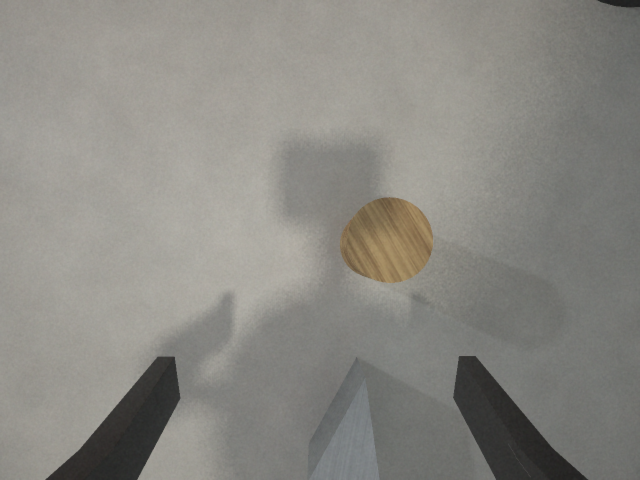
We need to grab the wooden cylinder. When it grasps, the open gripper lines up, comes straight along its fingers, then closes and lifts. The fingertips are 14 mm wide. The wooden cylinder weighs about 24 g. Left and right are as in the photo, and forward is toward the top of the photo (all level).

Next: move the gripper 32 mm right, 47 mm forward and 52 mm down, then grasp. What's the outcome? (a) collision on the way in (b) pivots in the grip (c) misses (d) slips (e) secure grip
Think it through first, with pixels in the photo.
Open fingertips: (301, 230) and (478, 230)
Their height above the table: 27 mm
Way in: clear.
The fingers overlap it by 21 mm from their tips.
Width at the pads: 33 mm
Once gripped, the pads press on it head-on.
Weight: about 24 g
Center of mass: (379, 242)
The pads can hold that.
Answer: e

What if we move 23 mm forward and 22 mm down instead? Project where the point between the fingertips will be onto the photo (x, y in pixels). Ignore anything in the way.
(317, 289)

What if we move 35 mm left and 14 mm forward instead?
(195, 329)

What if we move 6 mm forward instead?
(317, 354)

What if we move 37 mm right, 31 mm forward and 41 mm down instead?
(407, 264)

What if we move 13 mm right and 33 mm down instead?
(352, 347)

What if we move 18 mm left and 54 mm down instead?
(276, 335)
